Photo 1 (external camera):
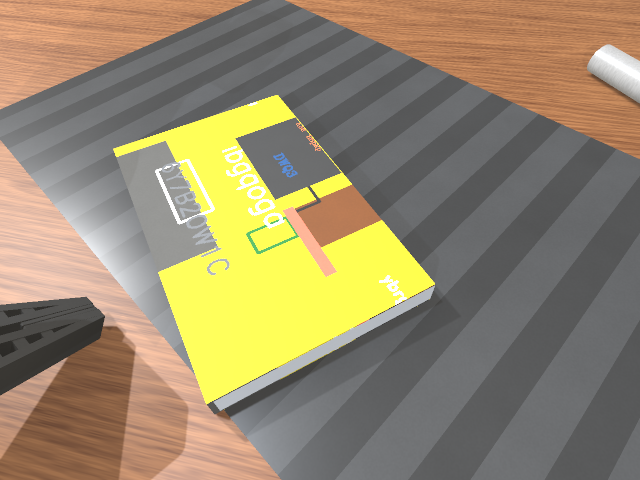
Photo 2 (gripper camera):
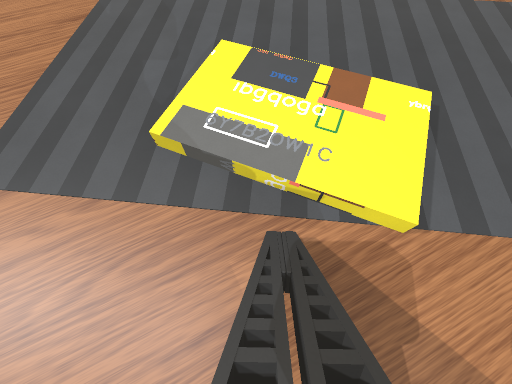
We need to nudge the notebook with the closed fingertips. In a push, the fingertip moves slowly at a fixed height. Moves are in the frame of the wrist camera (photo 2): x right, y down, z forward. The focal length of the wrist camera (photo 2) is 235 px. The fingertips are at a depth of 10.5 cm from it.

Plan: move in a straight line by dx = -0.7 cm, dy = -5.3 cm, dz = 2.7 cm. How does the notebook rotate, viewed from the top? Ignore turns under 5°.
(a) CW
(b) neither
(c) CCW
a

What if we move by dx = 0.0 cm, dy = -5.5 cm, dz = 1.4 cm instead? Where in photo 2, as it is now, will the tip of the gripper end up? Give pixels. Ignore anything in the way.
[277, 125]
